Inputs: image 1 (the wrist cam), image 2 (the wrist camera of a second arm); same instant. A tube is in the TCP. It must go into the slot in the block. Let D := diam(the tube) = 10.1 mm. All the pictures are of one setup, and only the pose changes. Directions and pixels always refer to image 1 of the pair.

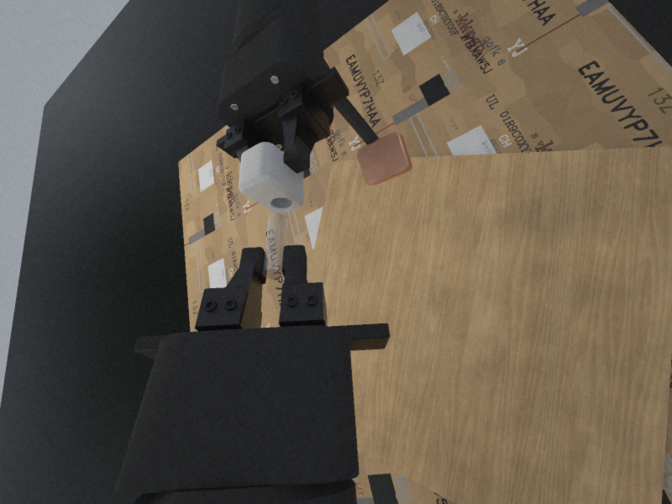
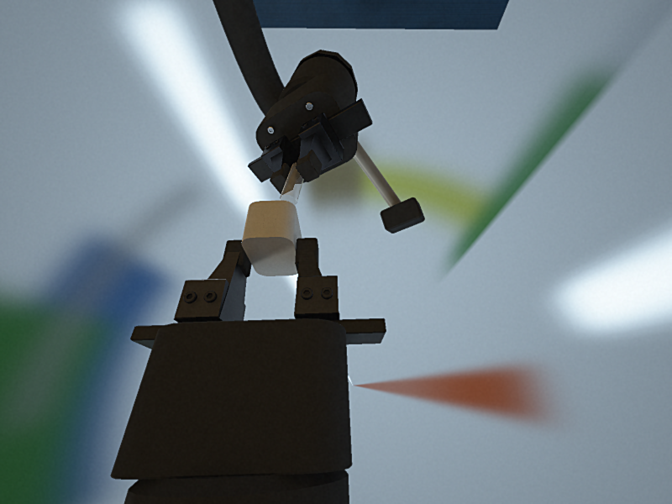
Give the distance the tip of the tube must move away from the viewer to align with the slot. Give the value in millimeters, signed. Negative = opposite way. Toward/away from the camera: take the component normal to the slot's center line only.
7

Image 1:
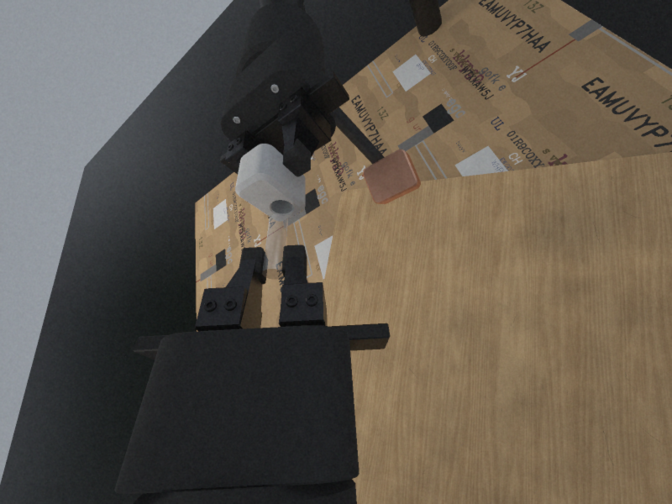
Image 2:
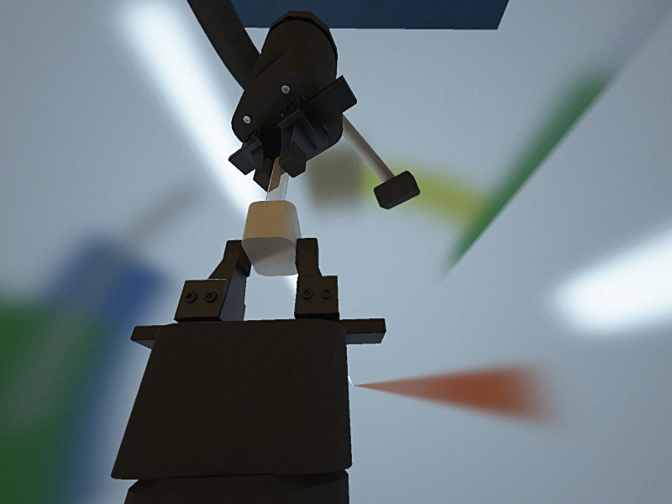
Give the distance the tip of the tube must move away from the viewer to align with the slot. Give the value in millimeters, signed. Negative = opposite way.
-1
